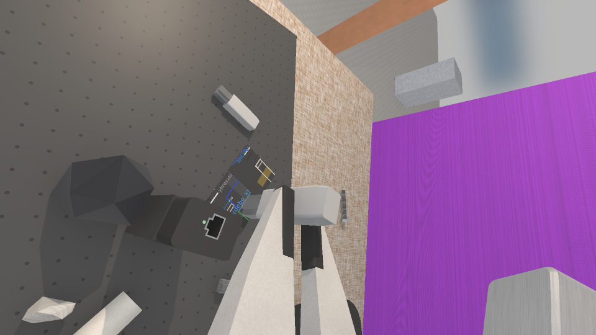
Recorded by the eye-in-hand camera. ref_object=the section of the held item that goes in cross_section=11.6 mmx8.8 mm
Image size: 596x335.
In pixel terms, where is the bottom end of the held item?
(249, 207)
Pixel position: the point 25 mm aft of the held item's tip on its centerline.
(280, 206)
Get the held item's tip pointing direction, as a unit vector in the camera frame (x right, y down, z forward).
[-0.75, 0.11, 0.65]
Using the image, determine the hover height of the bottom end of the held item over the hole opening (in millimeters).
26.3
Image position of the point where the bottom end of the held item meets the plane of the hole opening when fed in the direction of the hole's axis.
(224, 206)
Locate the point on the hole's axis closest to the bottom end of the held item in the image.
(240, 230)
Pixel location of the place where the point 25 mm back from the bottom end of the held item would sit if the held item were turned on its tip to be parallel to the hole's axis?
(278, 207)
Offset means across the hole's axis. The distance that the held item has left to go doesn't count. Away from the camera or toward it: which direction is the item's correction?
Toward the camera.
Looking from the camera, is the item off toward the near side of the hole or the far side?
Far side
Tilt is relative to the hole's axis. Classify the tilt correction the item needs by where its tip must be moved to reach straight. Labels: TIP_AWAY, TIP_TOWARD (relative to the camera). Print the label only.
TIP_AWAY
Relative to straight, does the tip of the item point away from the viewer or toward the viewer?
toward
